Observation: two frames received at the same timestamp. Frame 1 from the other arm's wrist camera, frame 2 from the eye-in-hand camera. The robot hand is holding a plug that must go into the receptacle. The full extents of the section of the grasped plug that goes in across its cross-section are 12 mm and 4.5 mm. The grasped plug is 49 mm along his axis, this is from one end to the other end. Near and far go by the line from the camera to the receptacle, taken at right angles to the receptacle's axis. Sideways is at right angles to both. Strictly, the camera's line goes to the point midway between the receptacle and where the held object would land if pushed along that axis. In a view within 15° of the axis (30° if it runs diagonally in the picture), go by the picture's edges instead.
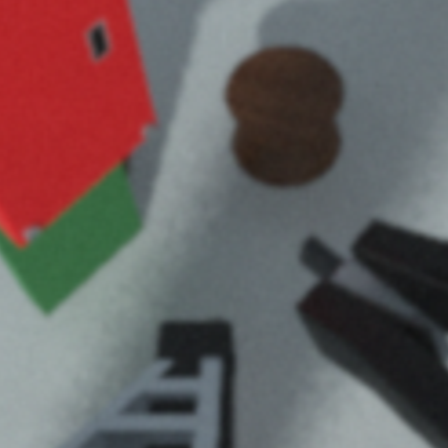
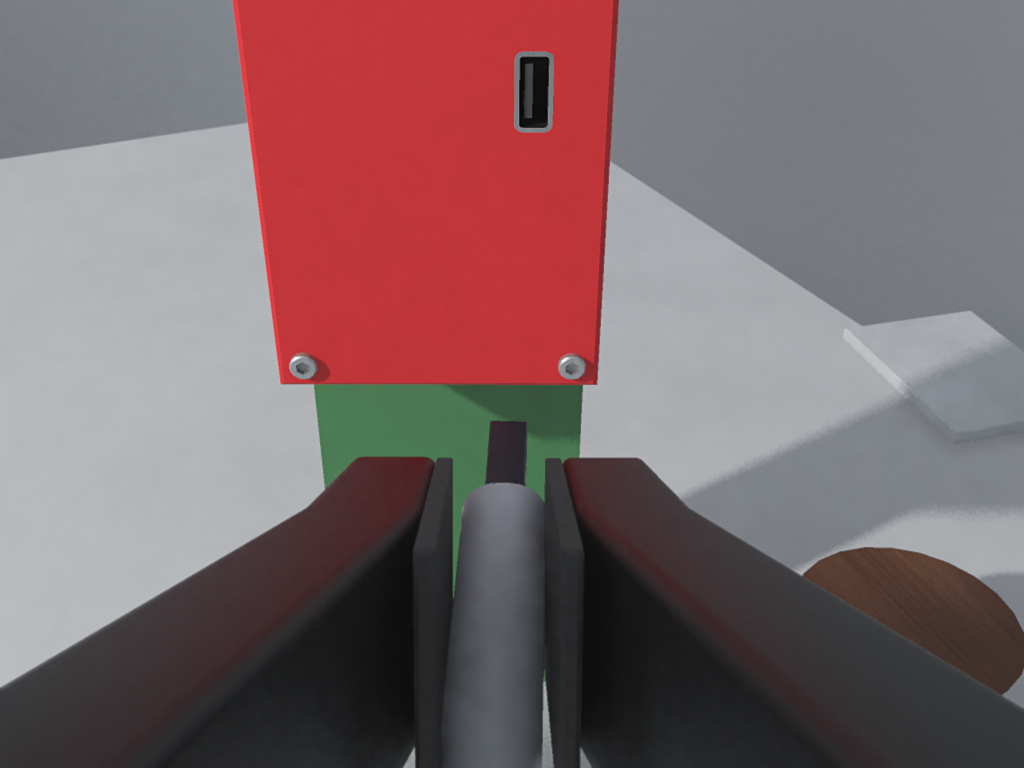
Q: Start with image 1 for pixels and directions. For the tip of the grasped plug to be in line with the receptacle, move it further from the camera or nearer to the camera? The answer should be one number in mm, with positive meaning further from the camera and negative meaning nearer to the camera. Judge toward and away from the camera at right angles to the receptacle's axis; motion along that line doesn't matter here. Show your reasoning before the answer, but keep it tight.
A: Image 1: tip at (305, 247), receptacle at (98, 41)
Image 2: tip at (508, 457), receptacle at (533, 92)
Let g be the gap along the axis, d the offset away from image 1's camera, and s the offset downward in image 1
s ≈ 11.5 mm
In image 1 it looks 75.3 mm out along the axis: 0.82 g + 0.57 d - 0.02 s = 75.3
In image 2 it looks 42.8 mm out along the axis: 0.31 g + 0.91 d + 0.27 s = 42.8
Solving: g = 81.0 mm, d = 16.0 mm
Final answer: -16.0
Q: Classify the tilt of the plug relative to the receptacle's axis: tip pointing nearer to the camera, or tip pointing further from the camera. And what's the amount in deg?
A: nearer, 4°
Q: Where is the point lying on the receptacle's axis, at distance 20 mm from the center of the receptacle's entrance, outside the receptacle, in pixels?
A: (145, 76)
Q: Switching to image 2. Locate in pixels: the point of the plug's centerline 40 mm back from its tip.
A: (492, 738)
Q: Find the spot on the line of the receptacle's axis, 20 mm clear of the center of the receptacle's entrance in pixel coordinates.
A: (536, 132)
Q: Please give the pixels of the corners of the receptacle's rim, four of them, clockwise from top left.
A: (519, 56), (549, 56), (547, 127), (518, 127)
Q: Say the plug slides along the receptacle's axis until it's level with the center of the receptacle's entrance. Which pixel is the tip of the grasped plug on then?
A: (506, 195)
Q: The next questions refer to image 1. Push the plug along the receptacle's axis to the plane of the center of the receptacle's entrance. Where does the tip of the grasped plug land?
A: (98, 90)
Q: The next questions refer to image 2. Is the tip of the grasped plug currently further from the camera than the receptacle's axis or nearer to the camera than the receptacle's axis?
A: further
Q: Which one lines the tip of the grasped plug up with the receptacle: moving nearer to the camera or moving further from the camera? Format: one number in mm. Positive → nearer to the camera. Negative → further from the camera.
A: +19.0
